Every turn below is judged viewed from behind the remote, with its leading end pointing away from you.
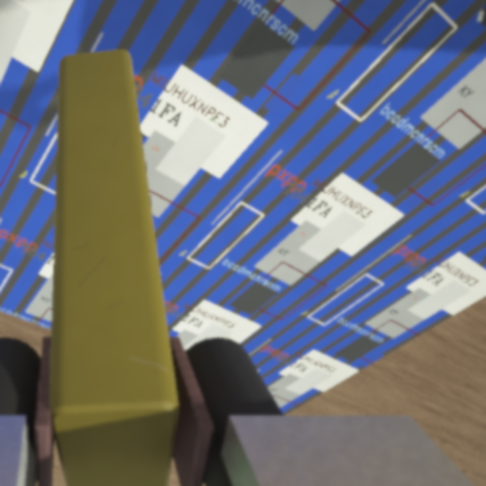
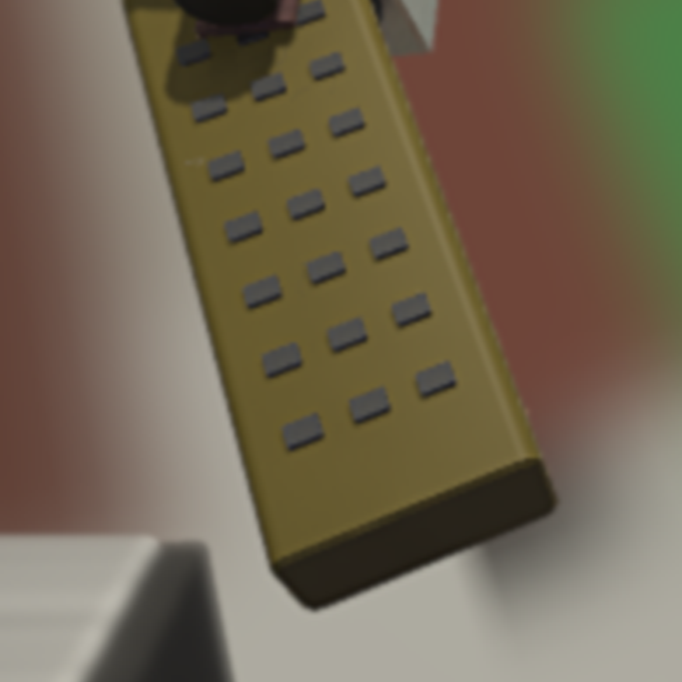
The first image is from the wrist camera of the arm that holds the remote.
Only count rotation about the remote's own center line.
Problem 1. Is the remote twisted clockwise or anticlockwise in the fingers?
Anticlockwise
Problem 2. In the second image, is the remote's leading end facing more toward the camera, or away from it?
Toward
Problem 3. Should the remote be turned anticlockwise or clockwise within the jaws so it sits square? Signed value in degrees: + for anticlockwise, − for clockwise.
-6
